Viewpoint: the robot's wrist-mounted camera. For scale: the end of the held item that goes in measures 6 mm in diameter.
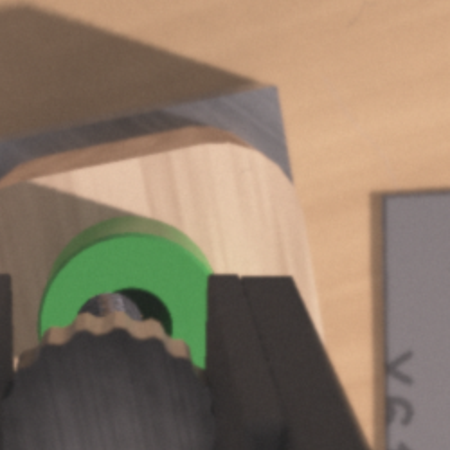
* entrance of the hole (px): (131, 327)
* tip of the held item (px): (108, 324)
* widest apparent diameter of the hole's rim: 82 px
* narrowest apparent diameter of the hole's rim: 80 px
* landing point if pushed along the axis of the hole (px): (109, 312)
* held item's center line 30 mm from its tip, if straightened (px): (102, 411)

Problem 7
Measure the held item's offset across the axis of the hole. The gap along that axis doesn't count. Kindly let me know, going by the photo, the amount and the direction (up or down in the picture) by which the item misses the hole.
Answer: Up, 1 mm

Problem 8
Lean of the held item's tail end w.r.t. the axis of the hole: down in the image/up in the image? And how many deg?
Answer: down, 2°

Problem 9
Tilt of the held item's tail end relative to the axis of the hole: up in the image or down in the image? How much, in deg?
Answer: down, 2°

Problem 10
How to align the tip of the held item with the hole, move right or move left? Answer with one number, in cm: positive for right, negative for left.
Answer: 0.2

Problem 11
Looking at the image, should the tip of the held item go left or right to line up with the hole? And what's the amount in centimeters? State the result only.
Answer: right, 0.2 cm
